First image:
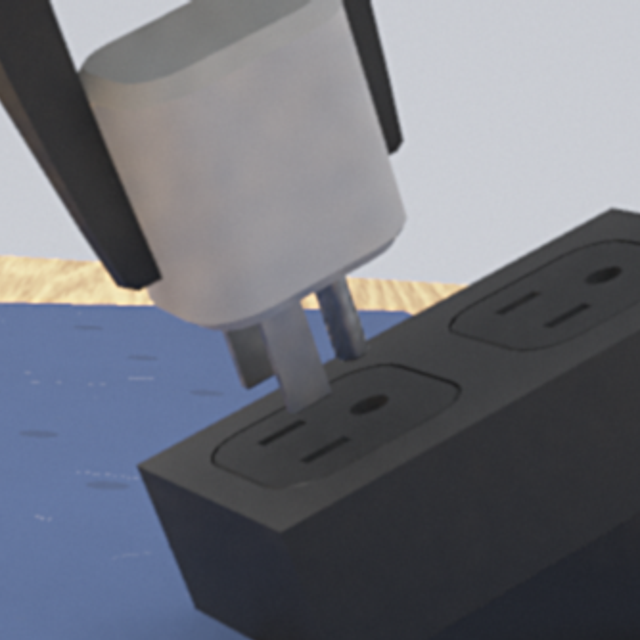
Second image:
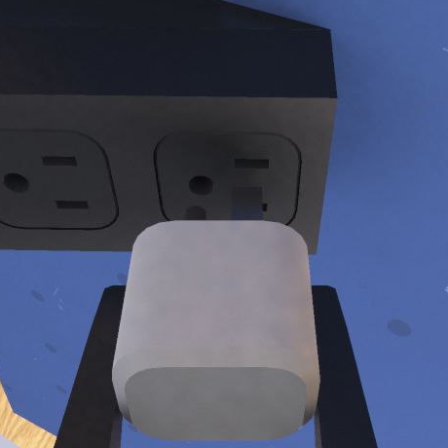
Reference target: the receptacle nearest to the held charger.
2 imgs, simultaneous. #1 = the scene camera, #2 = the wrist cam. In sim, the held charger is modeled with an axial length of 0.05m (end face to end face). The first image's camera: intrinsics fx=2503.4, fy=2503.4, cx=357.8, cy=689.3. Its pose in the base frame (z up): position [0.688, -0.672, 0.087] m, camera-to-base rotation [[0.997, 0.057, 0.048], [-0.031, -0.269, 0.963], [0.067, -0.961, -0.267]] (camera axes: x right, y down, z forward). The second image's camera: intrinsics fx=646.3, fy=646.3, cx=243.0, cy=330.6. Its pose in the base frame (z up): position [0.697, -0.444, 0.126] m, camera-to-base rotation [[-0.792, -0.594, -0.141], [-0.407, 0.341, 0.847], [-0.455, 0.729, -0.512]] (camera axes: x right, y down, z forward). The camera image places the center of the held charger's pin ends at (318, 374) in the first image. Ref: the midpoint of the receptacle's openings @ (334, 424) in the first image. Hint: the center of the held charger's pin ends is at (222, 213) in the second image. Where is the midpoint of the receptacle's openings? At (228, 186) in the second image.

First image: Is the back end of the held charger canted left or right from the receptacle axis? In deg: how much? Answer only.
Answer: Right, 1°

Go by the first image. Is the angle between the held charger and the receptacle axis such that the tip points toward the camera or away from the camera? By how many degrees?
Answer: Away, 6°

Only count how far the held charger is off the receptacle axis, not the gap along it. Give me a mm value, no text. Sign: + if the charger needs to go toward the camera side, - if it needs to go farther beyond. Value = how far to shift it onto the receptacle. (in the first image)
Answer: 1.7

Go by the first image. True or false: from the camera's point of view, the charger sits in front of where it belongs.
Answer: False
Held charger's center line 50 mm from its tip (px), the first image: (200, 30)
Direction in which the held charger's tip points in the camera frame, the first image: [0.28, 0.79, 0.54]
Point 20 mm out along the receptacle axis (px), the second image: (224, 253)
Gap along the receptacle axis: 6.9 mm
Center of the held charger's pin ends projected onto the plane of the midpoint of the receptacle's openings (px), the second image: (224, 191)
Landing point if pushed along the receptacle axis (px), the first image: (334, 419)
